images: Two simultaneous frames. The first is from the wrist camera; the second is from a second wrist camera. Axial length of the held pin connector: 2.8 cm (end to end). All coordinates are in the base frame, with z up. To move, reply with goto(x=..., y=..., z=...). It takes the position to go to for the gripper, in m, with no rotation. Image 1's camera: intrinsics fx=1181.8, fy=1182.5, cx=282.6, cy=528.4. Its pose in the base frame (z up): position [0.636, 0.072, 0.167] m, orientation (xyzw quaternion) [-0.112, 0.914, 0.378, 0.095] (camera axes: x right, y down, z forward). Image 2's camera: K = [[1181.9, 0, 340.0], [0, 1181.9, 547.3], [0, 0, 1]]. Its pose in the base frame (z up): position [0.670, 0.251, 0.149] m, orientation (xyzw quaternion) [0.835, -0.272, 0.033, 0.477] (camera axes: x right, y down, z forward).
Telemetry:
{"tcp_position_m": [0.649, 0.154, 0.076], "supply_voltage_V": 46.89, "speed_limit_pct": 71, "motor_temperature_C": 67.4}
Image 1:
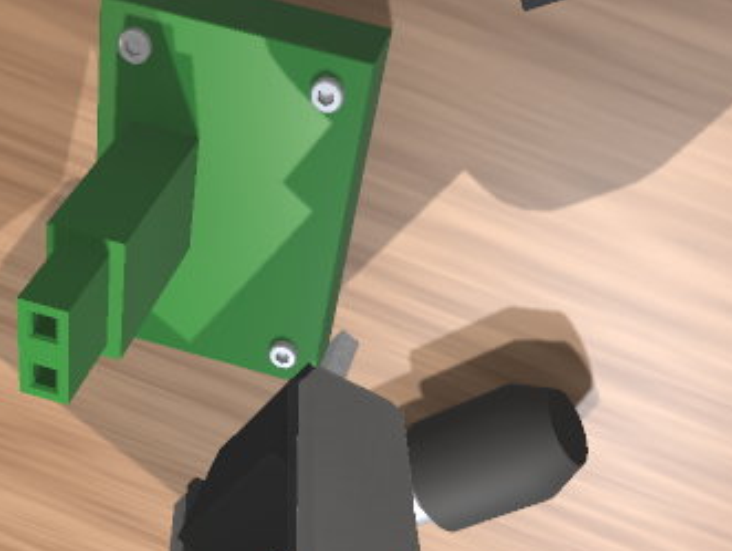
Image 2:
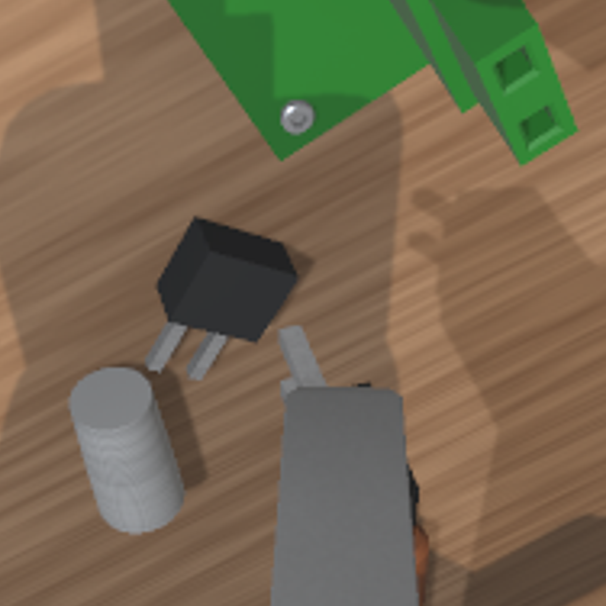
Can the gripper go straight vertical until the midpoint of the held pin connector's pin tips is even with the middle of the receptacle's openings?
goto(x=0.649, y=0.154, z=0.074)
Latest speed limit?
71%
